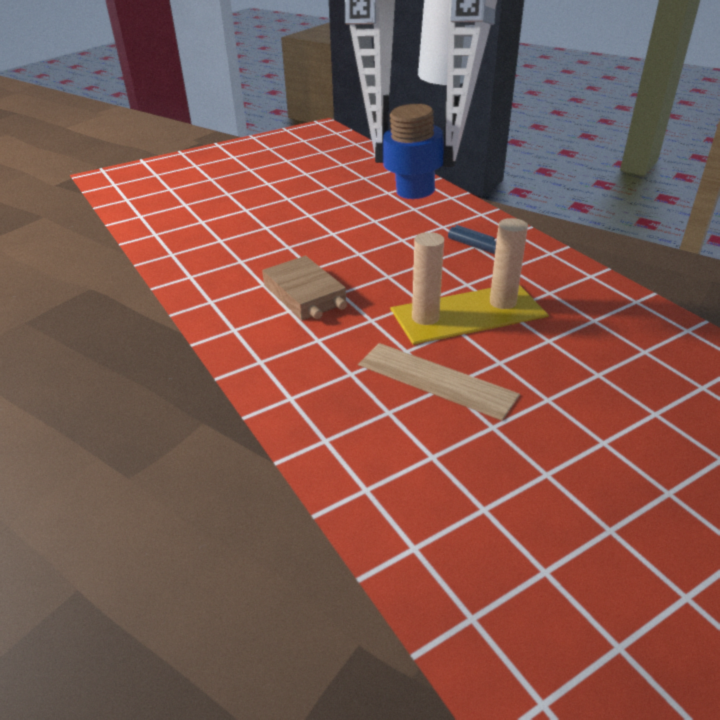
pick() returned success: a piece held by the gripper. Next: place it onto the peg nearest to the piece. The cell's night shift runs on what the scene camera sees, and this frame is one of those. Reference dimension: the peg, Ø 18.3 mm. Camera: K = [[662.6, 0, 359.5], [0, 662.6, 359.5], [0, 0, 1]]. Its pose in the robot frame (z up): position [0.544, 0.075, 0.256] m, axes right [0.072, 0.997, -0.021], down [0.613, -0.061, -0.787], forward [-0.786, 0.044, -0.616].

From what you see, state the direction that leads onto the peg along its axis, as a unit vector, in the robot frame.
[0.00, 0.00, -1.00]

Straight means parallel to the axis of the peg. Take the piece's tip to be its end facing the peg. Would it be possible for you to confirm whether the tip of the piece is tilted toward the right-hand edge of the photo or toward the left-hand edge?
It is tilted toward the right-hand edge.

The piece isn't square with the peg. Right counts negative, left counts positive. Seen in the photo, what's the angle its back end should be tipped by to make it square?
-5°

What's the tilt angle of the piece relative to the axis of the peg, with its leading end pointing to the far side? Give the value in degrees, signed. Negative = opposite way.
2

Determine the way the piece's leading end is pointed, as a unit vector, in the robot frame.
[-0.02, 0.09, -1.00]

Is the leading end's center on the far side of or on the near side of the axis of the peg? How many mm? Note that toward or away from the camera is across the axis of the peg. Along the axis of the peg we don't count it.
far side, 9 mm

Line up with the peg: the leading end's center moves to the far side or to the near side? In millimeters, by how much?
near side, 9 mm

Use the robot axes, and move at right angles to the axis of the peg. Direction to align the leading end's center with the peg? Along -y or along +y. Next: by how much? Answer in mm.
+y, 8 mm

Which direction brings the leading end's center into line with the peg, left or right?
right

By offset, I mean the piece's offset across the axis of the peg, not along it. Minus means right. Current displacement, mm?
9 mm
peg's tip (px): (429, 239)
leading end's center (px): (415, 190)
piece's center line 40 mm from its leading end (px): (412, 125)
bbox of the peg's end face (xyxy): [414, 232, 444, 246]
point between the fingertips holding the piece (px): (414, 164)
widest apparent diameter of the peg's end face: 30 px
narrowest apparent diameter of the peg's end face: 14 px
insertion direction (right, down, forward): [0.02, 0.79, 0.62]
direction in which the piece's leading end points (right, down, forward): [0.10, 0.77, 0.63]
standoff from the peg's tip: 28 mm
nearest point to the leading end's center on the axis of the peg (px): (431, 197)
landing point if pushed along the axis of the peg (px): (414, 231)
